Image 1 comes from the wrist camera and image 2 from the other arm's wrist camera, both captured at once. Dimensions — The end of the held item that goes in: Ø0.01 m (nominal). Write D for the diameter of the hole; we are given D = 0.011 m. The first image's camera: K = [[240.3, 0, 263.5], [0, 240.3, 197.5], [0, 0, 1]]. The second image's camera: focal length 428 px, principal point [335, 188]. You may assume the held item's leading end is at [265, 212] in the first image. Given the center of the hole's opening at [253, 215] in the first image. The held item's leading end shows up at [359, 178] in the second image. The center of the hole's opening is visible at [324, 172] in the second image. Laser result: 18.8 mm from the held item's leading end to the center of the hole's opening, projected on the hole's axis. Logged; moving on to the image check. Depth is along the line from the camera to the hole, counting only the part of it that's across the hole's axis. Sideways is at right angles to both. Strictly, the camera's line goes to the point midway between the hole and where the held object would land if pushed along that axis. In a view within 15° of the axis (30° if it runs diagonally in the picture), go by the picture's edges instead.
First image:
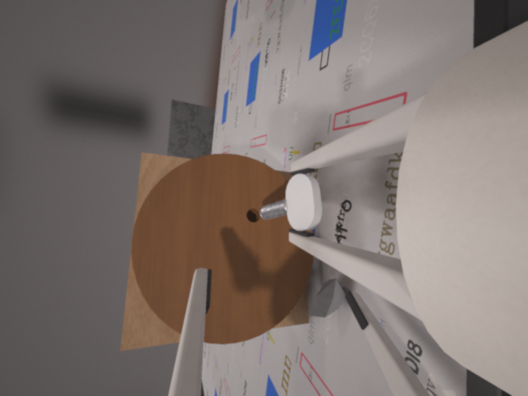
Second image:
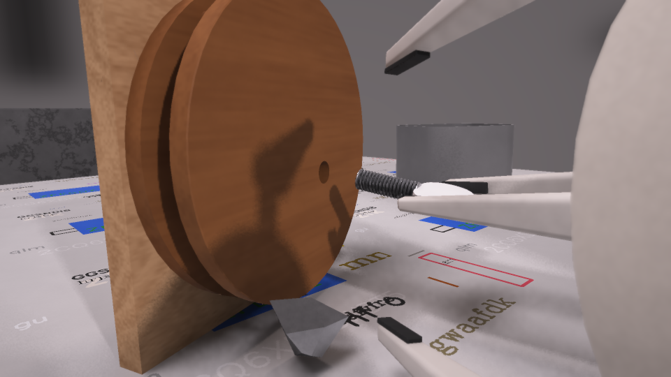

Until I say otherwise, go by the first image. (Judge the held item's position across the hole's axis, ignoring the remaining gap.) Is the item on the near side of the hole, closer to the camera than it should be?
No
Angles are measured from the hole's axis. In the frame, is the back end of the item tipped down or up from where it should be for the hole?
down
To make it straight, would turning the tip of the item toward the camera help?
No
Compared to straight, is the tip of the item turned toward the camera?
Yes
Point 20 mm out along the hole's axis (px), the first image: [263, 210]
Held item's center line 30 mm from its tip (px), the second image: [421, 194]
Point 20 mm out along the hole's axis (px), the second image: [362, 174]
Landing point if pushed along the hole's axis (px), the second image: [323, 176]
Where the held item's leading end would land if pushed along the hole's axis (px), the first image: [255, 217]
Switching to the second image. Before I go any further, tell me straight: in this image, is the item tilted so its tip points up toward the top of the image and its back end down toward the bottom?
Yes
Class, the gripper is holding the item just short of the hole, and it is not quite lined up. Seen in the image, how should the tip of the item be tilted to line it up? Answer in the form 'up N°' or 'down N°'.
down 10°
